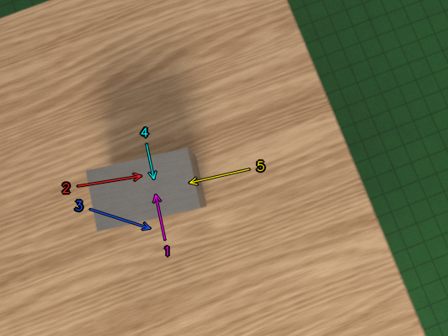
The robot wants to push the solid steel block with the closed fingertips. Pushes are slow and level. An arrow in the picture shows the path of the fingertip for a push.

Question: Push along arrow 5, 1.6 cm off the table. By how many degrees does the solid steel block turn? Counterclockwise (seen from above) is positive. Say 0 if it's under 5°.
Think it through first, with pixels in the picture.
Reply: The push goes from [249, 169] to [189, 182].
In the picture, it goes mostly left.
The center of mass is at [151, 190].
The push's line passes through the center of mass.
Pushing left, through the center of mass, slides it with almost no turn.
Answer: 0
